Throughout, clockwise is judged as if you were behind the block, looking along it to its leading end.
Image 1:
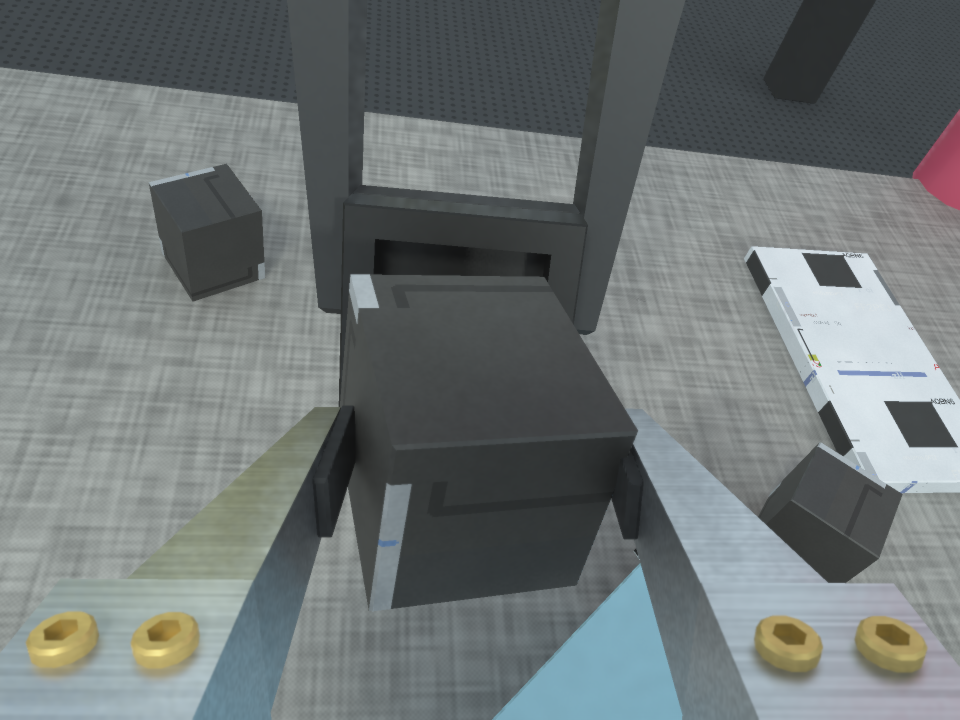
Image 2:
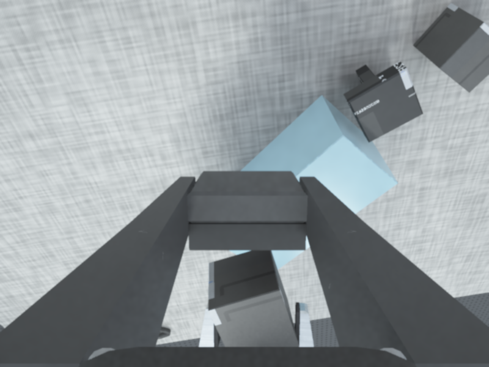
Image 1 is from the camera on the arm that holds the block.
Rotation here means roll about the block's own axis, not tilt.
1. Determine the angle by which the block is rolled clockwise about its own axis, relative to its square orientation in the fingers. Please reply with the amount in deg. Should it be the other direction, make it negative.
+10

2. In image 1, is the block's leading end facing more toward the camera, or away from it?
away
